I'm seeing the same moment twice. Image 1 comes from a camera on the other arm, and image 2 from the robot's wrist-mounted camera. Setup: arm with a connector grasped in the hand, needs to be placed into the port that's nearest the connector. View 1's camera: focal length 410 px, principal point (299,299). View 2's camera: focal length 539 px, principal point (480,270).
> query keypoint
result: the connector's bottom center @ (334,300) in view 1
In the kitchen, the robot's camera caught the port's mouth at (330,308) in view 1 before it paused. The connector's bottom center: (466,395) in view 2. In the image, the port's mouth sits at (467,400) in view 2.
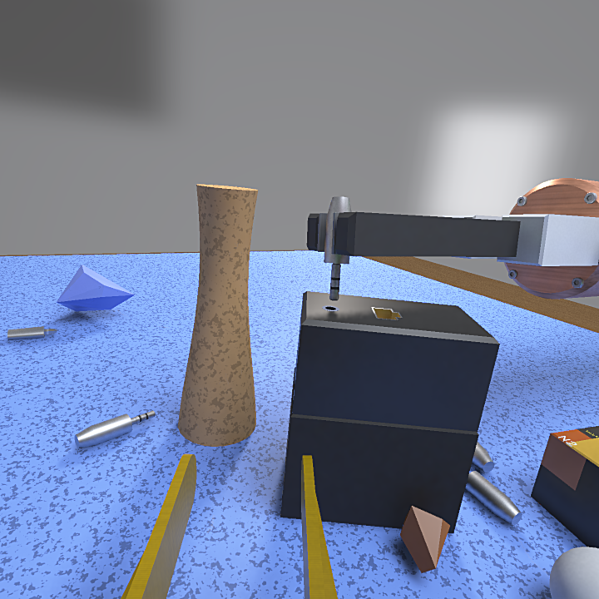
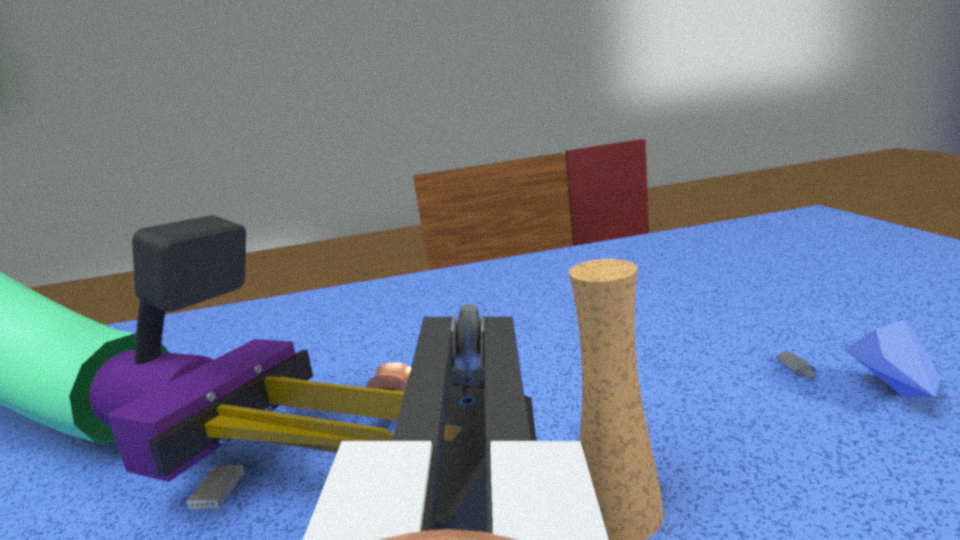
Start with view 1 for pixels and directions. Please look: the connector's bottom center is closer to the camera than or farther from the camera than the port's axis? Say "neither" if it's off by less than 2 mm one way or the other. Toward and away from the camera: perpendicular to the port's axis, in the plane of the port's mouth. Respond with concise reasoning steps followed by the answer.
View 1: bottom at (334,300), port at (330,308)
View 2: bottom at (466,395), port at (467,400)
Let g be the gap along the axis, d the offset away from view 1's camera, and s the offset to the right in view 1
s ≈ 0.9 mm
In view 1 it looks 3.2 mm out along the axis: 0.95 g + 0.3 d = 3.2
In view 2 it looks 0.0 mm across the axis (right is positive): 0.79 d - 0.61 s = 0.0
Solving: g = 3.1 mm, d = 0.7 mm
Answer: neither

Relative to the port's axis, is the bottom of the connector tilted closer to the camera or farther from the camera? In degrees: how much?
10° closer

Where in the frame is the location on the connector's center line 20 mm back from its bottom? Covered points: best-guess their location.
(337,247)

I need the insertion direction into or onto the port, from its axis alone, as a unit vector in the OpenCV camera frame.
[-0.09, 0.95, 0.29]

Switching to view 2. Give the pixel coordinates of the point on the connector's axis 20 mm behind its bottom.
(467,350)

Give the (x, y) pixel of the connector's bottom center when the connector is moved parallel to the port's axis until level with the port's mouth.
(467,402)

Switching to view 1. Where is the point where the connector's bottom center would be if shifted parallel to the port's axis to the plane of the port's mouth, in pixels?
(333,308)

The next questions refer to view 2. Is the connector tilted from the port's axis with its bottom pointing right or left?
left

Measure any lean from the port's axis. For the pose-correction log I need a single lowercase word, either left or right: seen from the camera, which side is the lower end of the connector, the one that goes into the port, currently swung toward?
left
